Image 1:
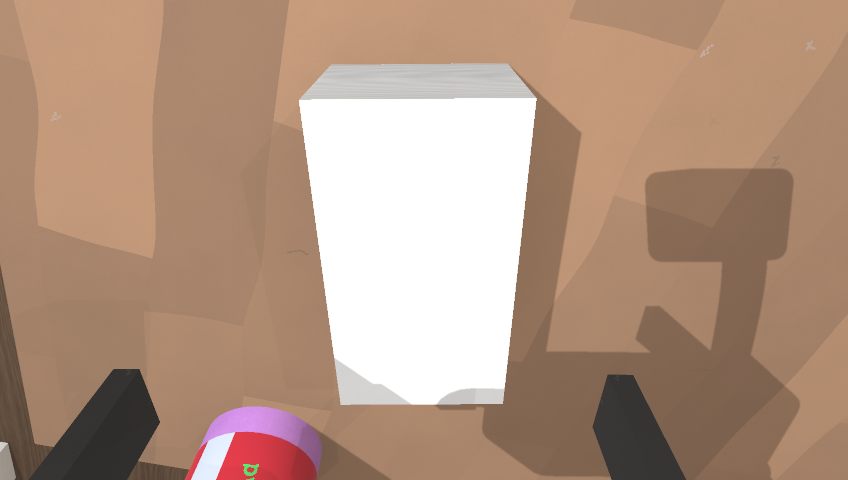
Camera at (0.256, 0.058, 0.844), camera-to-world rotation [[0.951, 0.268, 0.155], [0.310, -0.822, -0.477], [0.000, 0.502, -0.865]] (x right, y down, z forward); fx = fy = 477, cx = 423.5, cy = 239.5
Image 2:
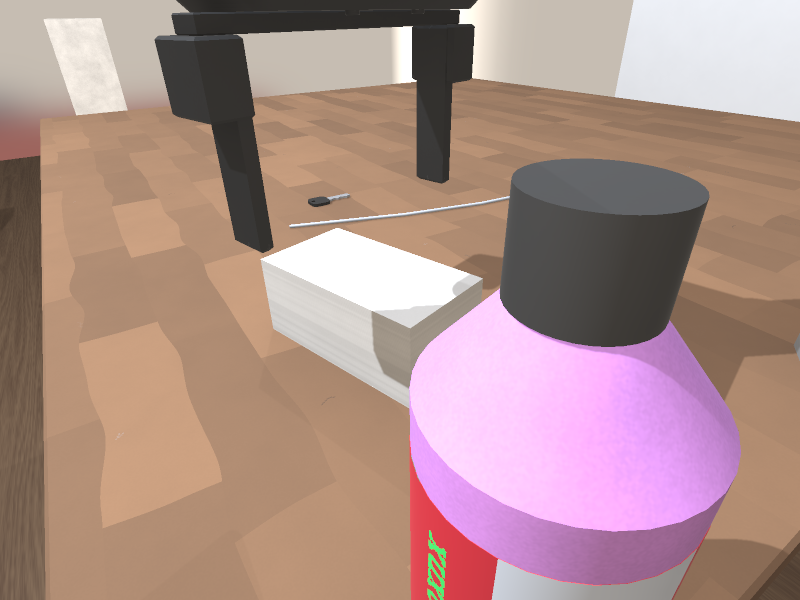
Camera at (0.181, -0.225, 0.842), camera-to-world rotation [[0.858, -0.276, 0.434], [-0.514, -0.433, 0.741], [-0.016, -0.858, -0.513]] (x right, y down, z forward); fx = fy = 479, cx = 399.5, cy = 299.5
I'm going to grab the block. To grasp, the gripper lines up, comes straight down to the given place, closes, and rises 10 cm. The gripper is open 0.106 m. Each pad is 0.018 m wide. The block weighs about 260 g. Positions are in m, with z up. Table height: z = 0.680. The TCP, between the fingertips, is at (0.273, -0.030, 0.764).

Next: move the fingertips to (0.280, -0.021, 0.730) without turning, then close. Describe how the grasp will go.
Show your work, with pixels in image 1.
Open fingertips: (236, 287) and (597, 292)
Their height above the table: 0.050 m
Way in: clear.
Between the pads: nothing. They close 0.004 m short of it.
Answer: The fingers miss it, and close on air.
